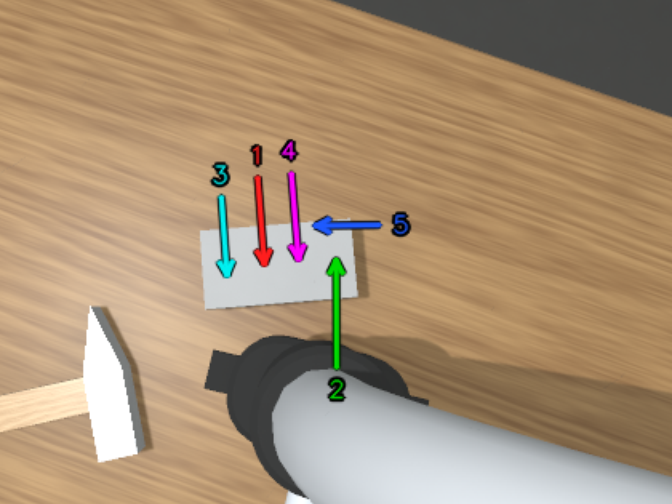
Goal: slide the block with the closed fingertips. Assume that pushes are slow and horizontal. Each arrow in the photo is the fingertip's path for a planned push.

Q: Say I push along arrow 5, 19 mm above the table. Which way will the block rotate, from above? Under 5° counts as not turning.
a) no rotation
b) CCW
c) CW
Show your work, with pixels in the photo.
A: The push goes from [379, 225] to [316, 225].
In the photo, it goes mostly left.
The center of mass is at [278, 265].
The push's line passes above the center of mass.
Pushing left, above the center of mass, turns it counterclockwise.
Answer: b
